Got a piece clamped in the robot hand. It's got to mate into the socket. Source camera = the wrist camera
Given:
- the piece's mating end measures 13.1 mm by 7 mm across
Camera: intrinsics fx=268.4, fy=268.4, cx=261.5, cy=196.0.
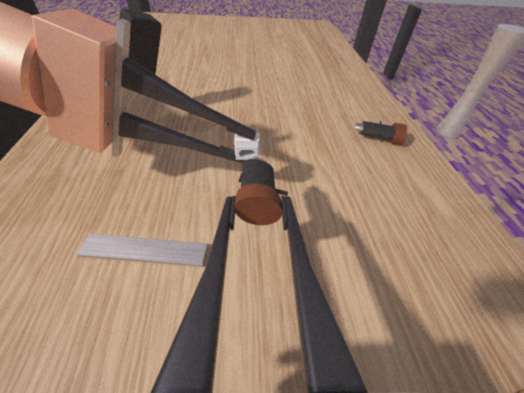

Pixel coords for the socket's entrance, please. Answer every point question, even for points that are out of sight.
x=246, y=153

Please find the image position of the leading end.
x=258, y=161

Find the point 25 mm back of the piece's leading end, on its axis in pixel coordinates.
x=258, y=179

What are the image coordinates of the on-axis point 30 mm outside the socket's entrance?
x=245, y=173

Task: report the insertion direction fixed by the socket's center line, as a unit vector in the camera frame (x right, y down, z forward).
[-0.01, -0.64, 0.77]

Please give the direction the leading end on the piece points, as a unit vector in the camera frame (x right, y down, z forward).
[-0.01, -0.64, 0.77]

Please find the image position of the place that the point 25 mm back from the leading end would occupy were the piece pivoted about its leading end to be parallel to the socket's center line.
x=258, y=179

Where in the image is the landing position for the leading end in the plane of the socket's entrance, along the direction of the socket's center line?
x=258, y=153

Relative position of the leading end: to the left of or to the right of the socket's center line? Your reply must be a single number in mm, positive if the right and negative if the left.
10

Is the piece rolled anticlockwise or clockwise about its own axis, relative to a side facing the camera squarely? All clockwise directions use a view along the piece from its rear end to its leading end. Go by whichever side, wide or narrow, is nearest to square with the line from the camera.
clockwise

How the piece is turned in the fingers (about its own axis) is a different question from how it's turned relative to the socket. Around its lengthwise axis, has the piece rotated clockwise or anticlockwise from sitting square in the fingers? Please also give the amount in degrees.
19° clockwise

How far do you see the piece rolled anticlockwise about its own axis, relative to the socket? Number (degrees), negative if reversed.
-19

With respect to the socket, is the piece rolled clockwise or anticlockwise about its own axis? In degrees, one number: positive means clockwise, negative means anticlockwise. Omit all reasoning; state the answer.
19
